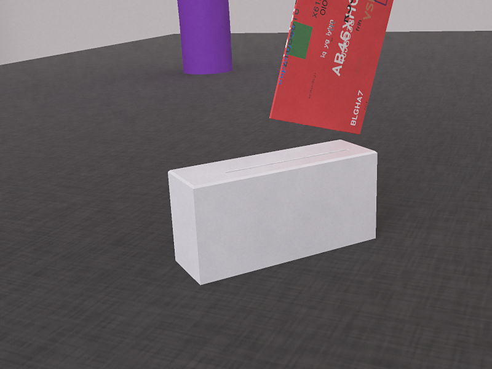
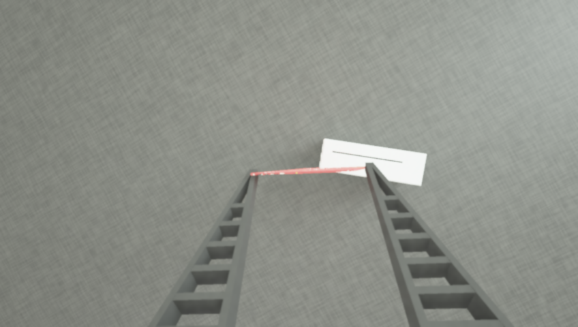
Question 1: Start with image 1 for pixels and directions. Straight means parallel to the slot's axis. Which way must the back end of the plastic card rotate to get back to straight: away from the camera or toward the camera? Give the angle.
Toward the camera, 10°
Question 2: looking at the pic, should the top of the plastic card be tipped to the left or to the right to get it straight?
left
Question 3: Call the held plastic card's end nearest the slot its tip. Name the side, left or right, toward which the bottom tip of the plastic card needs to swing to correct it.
right
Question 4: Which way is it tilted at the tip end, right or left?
left
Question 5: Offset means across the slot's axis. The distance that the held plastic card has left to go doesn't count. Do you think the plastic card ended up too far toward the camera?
No
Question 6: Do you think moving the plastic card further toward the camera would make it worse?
No
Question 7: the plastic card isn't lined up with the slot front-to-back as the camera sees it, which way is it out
back, away from the camera
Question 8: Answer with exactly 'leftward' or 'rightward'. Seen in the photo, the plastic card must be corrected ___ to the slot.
leftward
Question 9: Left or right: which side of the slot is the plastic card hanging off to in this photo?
right
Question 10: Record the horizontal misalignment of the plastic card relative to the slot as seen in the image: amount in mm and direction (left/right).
11.3 mm right
